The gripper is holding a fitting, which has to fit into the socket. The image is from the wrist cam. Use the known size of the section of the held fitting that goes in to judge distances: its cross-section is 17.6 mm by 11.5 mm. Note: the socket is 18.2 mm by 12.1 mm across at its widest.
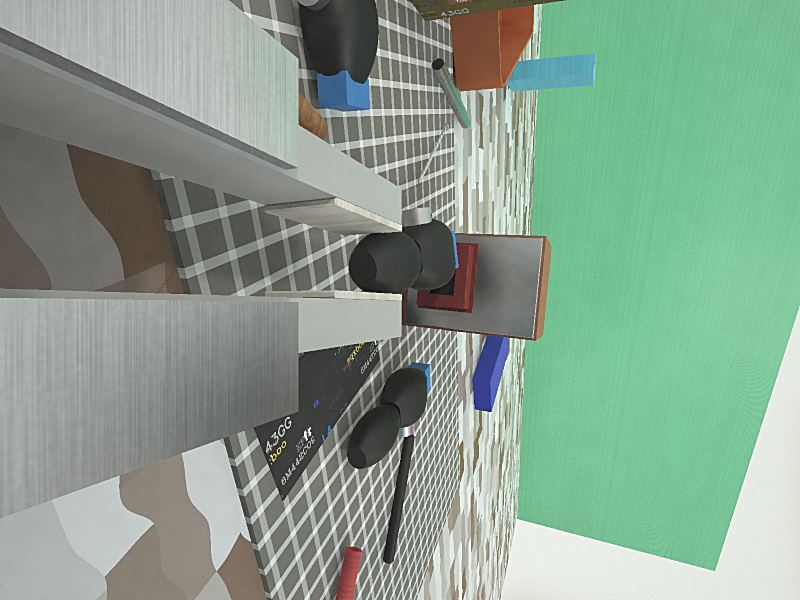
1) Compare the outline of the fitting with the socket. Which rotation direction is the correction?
Clockwise
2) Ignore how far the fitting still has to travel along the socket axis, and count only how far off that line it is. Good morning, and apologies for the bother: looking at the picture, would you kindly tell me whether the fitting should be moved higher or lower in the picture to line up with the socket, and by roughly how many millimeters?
Lower, by 12 mm
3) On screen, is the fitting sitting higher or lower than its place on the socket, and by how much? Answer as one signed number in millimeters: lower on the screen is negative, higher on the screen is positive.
+12 mm
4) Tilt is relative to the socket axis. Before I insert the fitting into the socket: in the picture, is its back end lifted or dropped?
Dropped
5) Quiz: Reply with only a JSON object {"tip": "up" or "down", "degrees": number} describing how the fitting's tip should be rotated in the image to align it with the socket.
{"tip": "down", "degrees": 10}
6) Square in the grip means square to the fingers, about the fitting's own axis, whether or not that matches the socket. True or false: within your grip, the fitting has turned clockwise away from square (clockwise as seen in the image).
False
